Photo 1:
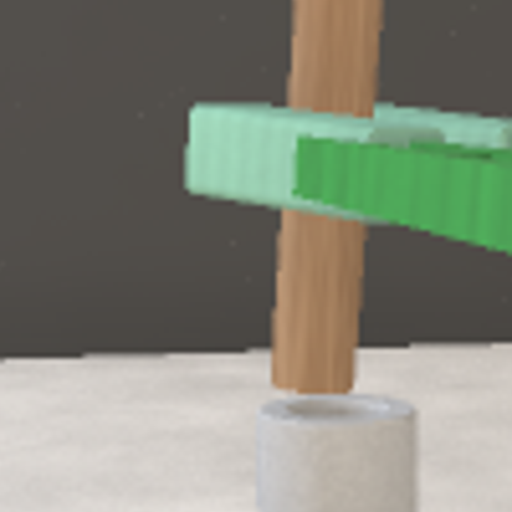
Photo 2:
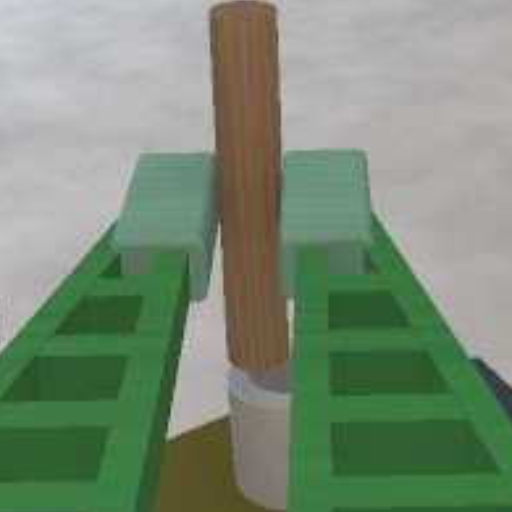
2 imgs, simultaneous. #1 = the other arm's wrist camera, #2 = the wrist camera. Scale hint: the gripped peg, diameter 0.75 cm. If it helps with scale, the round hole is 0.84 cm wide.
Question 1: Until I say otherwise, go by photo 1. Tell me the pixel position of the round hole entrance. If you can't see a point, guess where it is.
[337, 408]

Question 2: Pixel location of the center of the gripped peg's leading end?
[312, 386]

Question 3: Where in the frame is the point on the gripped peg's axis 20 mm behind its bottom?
[327, 164]

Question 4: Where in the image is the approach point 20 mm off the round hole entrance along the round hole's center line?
[336, 189]

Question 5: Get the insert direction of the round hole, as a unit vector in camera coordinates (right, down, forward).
[0.00, 0.98, 0.19]

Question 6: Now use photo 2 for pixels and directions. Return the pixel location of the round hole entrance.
[287, 369]

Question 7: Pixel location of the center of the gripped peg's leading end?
[258, 352]

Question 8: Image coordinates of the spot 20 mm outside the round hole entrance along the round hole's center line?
[275, 217]

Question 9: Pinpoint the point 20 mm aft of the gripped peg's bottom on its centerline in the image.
[251, 204]

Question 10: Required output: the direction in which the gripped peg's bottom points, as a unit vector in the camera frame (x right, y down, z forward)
[0.03, 0.95, 0.31]

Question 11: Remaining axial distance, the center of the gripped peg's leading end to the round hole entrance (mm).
2.5 mm

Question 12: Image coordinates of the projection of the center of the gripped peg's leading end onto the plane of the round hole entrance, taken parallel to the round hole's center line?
[259, 371]

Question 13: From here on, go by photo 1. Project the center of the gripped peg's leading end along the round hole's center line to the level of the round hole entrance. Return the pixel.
[312, 413]

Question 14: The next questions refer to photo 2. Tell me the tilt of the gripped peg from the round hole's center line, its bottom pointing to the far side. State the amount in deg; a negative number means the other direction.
+4

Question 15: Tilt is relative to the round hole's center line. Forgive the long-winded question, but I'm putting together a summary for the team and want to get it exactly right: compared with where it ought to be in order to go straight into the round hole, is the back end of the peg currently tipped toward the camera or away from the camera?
Toward

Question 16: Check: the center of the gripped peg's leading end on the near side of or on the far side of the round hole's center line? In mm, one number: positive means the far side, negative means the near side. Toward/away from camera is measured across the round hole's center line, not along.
+0.3

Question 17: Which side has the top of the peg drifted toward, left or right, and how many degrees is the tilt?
Right, 2°

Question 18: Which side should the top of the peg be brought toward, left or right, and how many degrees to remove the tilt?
Left, 2°

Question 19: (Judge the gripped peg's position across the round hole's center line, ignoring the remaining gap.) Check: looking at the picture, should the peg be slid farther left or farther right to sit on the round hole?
Farther right

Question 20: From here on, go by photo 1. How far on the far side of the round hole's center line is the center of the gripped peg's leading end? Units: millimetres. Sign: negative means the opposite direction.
-2.5

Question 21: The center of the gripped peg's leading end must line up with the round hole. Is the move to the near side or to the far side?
Far side
